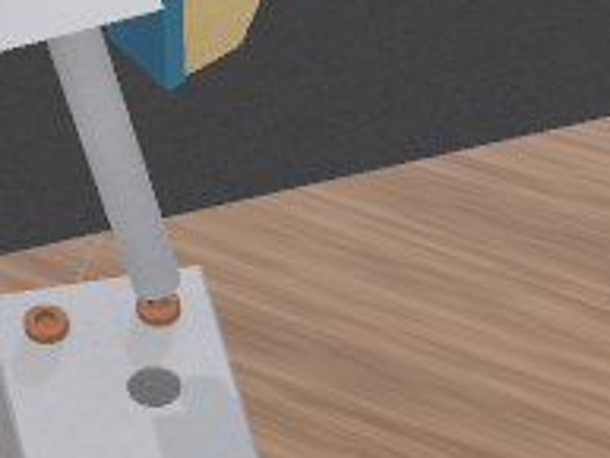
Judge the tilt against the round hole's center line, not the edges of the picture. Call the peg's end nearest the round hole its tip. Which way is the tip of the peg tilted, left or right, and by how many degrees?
Right, 9 degrees
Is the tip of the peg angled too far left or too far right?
Too far right
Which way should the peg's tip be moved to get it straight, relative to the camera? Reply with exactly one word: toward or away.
toward
